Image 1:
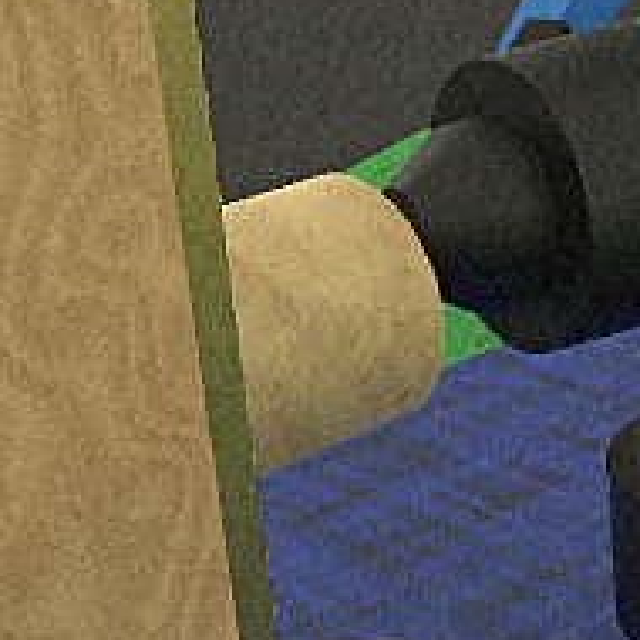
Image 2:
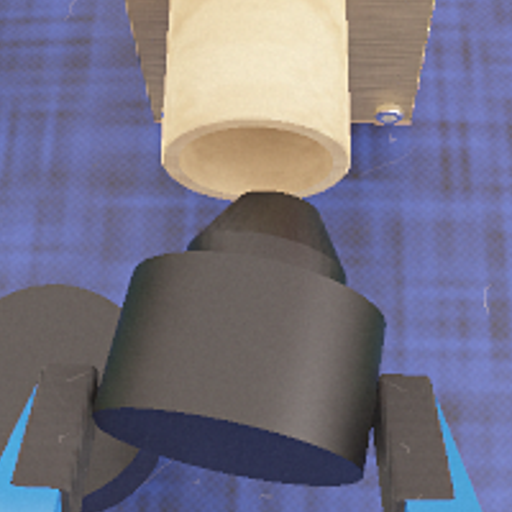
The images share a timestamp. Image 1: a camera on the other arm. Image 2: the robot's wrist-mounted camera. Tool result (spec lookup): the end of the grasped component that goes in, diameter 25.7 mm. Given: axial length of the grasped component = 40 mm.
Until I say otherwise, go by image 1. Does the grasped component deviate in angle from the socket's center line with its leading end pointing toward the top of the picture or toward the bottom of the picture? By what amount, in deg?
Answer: 4° up
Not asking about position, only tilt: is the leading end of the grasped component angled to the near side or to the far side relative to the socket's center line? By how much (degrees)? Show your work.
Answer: Leading end at (400, 239)
30 mm back along its center line: (585, 188)
If it were straight, that would be at (560, 182)
The difference has a component of 24.6 px to the near side
At about 4.9 px/mm, that's 24.6 / 4.9 = 5.0 mm
Its rear end leans asin(5.0 / 30) = 10° that way, so its leading end points to the far side
Answer: 10° to the far side
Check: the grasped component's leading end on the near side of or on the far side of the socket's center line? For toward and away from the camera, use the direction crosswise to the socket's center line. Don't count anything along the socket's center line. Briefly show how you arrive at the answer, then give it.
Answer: Image 1: leading end at (400, 239), socket at (363, 296)
Image 2: leading end at (278, 210), socket at (255, 163)
Let g be the gap along the axis, d the offset away from image 1's camera, and s the offset downward in image 1
s ≈ -5.2 mm
In image 1 it looks 7.3 mm out along the axis: 0.81 g - 0.58 d - 0.01 s = 7.3
In image 2 it looks 3.8 mm across the axis (right is positive): 0.93 d - 0.37 s = 3.8
Solving: g = 10.4 mm, d = 2.0 mm
Answer: far side
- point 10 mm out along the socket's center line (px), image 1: (421, 274)
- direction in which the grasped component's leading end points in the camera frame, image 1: [-0.85, 0.32, -0.43]
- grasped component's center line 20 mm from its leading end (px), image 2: (253, 326)
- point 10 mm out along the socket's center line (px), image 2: (254, 218)
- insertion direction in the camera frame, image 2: [0.04, -0.95, 0.30]
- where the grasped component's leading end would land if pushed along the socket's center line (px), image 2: (279, 153)
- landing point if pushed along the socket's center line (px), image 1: (340, 260)
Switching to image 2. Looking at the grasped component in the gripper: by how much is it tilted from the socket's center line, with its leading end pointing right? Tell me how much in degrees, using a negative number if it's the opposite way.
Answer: 10
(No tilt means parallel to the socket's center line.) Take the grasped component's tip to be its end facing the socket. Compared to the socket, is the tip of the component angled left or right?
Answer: Right.
